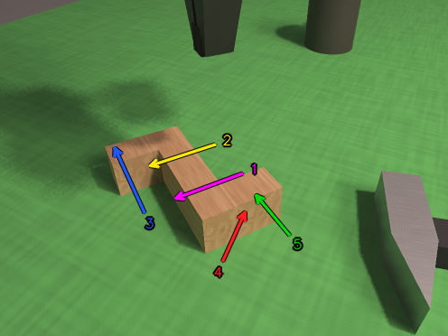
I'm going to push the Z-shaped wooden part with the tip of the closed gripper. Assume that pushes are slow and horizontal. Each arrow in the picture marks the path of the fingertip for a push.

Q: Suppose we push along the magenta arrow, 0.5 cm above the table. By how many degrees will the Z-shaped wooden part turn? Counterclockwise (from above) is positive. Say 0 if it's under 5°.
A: 0
